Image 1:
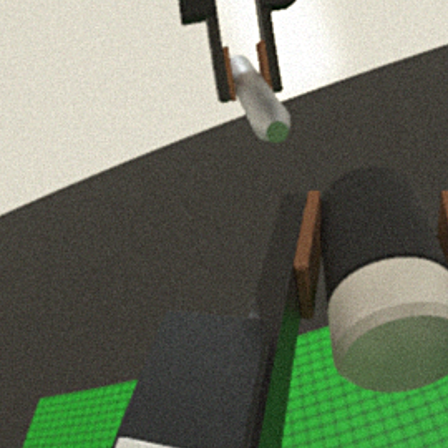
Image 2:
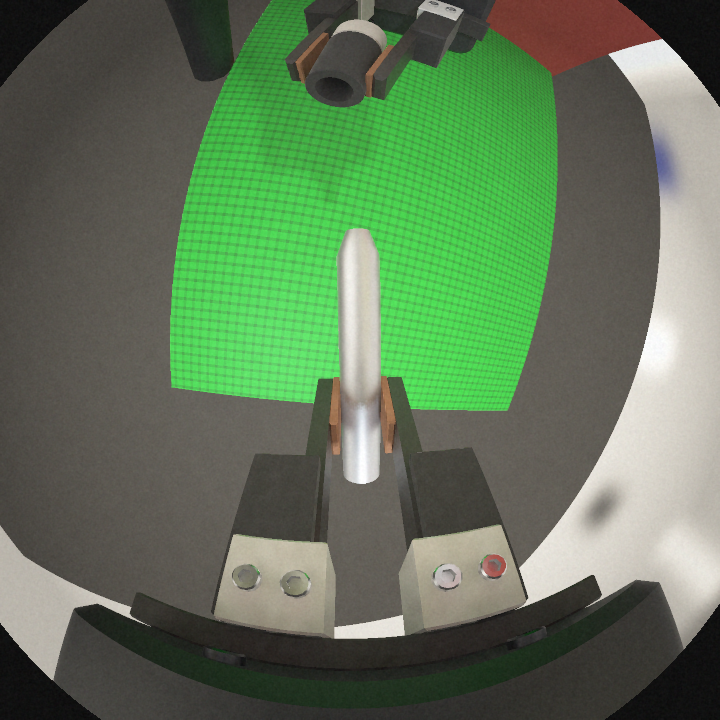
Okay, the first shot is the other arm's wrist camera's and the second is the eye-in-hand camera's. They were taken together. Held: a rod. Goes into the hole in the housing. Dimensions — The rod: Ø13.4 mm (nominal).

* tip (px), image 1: (277, 132)
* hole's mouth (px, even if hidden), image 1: (369, 210)
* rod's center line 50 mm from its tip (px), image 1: (250, 87)
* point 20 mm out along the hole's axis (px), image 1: (358, 166)
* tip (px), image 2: (357, 231)
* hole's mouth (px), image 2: (334, 89)
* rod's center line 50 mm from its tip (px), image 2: (360, 387)
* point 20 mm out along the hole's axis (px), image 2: (317, 127)
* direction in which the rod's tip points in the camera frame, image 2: [-0.02, -0.98, -0.18]
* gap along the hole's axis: 54.1 mm
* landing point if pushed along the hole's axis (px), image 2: (394, 107)
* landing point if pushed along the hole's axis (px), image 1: (269, 233)
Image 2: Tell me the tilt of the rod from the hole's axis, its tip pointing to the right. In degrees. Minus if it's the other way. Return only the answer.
-16
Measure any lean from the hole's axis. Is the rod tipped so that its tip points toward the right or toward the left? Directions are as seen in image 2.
Its tip points toward the left.
